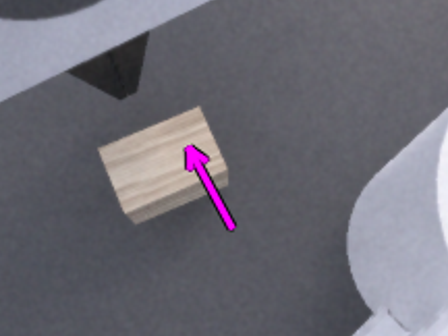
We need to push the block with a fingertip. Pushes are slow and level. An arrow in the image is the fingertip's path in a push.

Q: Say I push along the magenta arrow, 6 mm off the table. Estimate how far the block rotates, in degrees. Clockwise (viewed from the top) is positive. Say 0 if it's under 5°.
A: -36
